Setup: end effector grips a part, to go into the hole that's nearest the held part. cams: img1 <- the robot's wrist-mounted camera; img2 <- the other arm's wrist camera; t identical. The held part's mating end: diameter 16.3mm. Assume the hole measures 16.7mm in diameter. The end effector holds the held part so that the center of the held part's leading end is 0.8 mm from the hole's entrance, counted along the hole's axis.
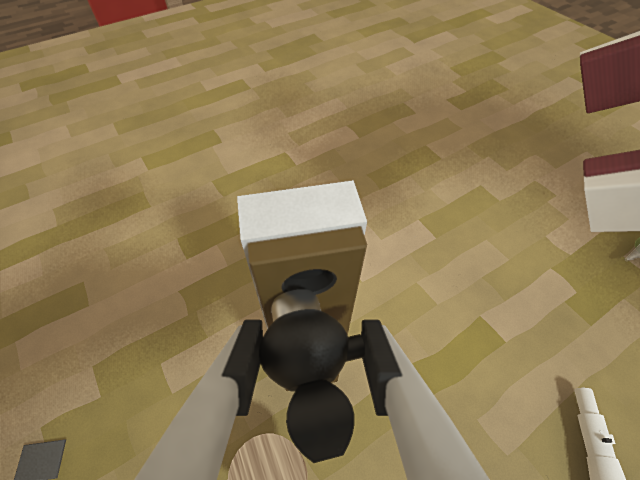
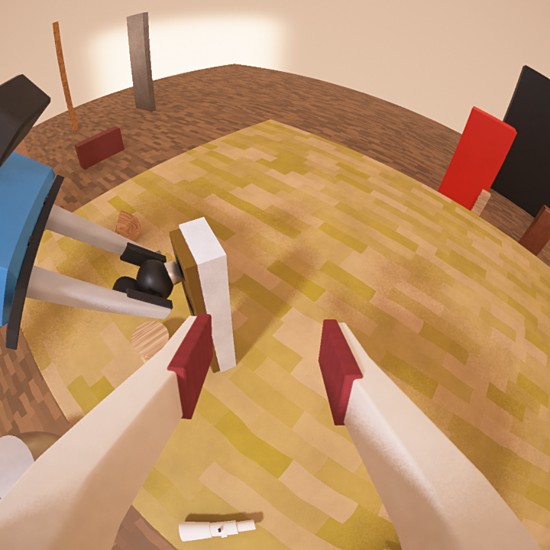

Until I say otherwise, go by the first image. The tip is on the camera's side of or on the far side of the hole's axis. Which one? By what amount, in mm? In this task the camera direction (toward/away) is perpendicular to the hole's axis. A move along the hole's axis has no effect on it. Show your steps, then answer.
The first image: tip at (293, 298), hole at (309, 283)
The second image: tip at (178, 269), hole at (180, 268)
Let g be the gap along the axis, d the offset away from the first image's camera, and s the offset to the right in the first image
s ≈ -6.1 mm
In the first image it looks 3.8 mm out along the axis: 0.89 g + 0.46 d + 0.01 s = 3.8
In the second image it looks 0.6 mm across the axis (down is positive): 0.71 d + 0.7 s = 0.6
Solving: g = 0.8 mm, d = 6.9 mm
Answer: Far side, 6.9 mm

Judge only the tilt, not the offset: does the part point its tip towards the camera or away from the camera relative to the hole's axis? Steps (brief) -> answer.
If it were straight, the part would be seen about 64° from end-on
It's seen about 69° from end-on
Its back end leans 69 - 64 = 5° away from the camera, so its tip points towards the camera
Answer: Towards
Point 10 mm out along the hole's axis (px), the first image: (314, 311)
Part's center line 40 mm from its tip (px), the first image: (320, 425)
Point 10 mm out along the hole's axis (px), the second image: (165, 273)
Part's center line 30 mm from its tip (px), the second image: (138, 288)
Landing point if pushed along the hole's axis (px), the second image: (179, 269)
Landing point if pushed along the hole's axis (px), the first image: (293, 296)
